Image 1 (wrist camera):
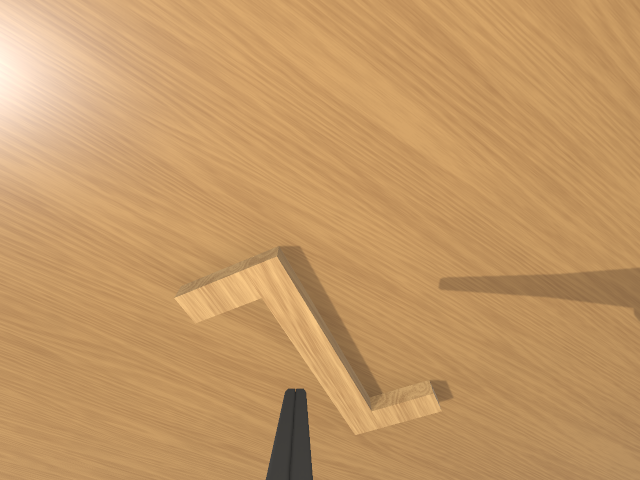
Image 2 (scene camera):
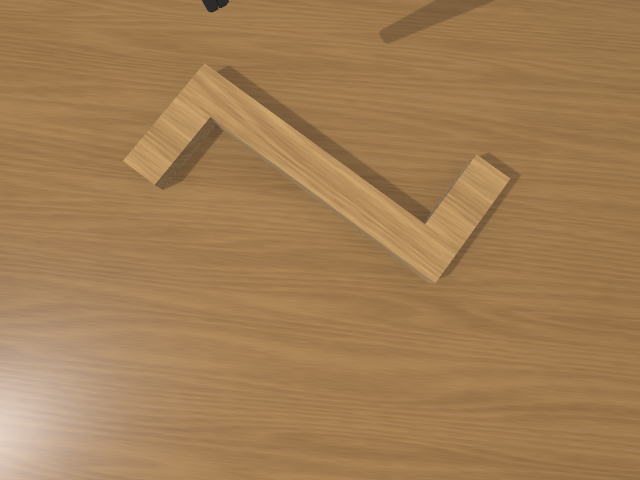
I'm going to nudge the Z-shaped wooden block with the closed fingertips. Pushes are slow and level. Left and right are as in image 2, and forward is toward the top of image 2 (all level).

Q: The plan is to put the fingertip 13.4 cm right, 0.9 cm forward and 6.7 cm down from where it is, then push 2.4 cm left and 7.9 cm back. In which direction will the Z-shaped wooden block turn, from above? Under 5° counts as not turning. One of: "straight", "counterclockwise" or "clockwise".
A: clockwise
